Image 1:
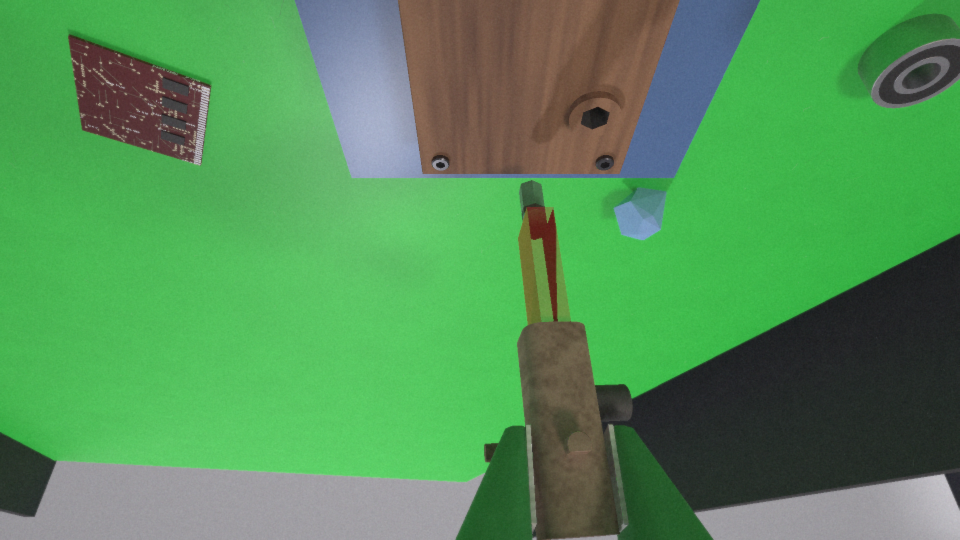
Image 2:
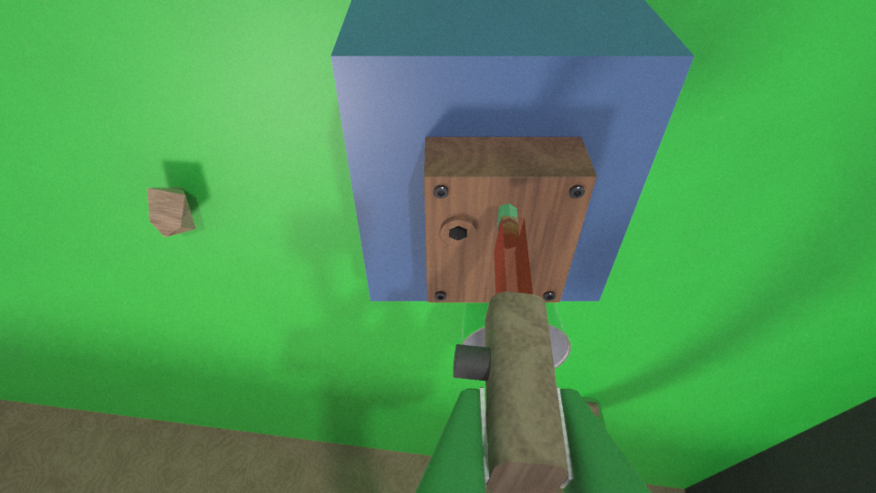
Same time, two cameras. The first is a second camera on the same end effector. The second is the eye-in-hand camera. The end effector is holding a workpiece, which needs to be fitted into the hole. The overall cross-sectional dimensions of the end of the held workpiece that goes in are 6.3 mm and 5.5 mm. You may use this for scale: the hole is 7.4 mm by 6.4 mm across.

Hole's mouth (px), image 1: [595, 118]
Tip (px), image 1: [529, 187]
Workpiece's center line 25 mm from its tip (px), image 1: [541, 271]
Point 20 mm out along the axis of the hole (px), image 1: [605, 182]
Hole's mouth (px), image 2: [458, 233]
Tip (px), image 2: [507, 210]
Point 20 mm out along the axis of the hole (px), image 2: [460, 276]
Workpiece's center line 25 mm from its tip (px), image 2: [511, 267]
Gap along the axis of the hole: 0.73 cm
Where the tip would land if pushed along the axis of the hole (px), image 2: [504, 195]
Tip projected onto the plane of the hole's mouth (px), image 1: [528, 165]
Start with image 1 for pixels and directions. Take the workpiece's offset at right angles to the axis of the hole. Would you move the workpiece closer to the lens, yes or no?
Yes
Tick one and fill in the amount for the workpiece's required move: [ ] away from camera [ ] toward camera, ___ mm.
Toward camera, 13.5 mm
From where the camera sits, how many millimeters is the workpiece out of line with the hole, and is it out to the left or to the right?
17.8 mm, to the left
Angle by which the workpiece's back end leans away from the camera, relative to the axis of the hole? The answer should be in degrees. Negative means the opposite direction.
+3
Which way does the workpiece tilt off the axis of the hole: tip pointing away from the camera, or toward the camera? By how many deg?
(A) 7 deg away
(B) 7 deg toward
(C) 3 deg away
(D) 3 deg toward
D
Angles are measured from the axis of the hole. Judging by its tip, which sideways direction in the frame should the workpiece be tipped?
Right
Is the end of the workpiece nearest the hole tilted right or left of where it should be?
left
